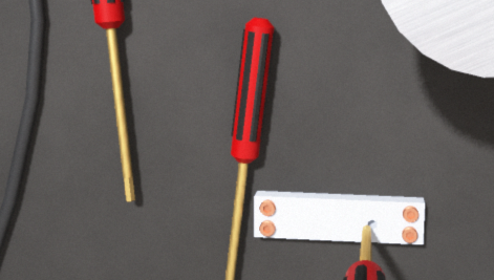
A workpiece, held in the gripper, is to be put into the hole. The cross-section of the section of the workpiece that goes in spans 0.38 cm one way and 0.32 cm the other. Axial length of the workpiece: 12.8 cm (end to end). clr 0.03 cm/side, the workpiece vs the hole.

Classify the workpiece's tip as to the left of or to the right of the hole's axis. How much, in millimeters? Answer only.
left, 2.3 mm
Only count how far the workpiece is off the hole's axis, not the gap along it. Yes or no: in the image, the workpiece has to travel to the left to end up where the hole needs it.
No
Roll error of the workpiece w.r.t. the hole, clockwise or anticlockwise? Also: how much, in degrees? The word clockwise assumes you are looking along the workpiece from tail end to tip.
Can't tell exactly from this view: probably between 19° clockwise and 9° anticlockwise. I'd look again from closer, or from another side.
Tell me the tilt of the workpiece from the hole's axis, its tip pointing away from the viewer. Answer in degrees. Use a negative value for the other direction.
13
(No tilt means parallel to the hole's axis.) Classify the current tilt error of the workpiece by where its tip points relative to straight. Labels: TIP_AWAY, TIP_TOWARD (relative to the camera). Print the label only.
TIP_AWAY
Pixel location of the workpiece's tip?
x=366, y=229
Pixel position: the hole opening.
x=372, y=224
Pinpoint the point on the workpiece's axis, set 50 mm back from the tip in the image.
x=365, y=260
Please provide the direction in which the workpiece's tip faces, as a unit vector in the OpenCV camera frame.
[0.06, 0.10, 0.99]
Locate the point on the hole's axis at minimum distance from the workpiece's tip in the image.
x=372, y=227
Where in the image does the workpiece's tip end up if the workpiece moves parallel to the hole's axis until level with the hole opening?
x=366, y=225
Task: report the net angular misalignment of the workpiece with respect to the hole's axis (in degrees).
13°
